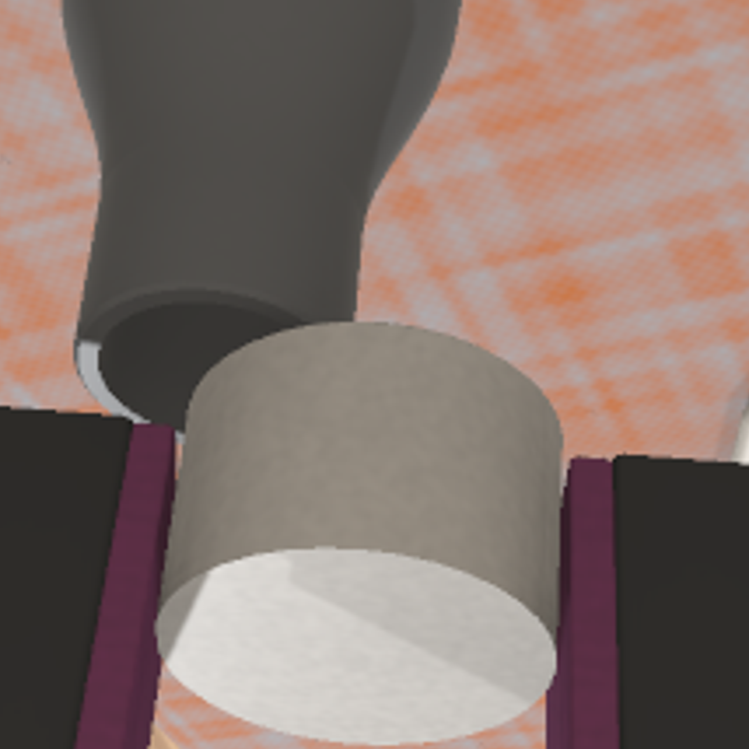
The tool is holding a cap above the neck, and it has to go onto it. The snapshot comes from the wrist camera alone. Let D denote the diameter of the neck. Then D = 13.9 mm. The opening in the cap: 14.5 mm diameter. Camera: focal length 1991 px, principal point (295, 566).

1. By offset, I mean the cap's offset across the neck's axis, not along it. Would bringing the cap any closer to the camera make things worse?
No
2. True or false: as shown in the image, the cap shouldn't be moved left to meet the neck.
False
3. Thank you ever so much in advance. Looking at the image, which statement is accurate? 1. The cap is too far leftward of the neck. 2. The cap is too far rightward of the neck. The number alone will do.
2
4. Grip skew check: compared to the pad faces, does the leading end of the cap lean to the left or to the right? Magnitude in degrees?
0.5° right
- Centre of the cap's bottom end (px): (374, 435)
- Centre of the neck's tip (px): (210, 373)
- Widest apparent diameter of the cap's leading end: 375 px
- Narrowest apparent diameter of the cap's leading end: 215 px
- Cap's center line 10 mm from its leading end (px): (358, 607)
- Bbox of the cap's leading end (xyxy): [188, 317, 562, 535]
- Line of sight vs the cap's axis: 55.0°
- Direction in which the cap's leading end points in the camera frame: [0.09, -0.85, 0.52]
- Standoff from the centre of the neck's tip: 1.9 mm
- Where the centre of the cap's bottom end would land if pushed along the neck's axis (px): (376, 404)
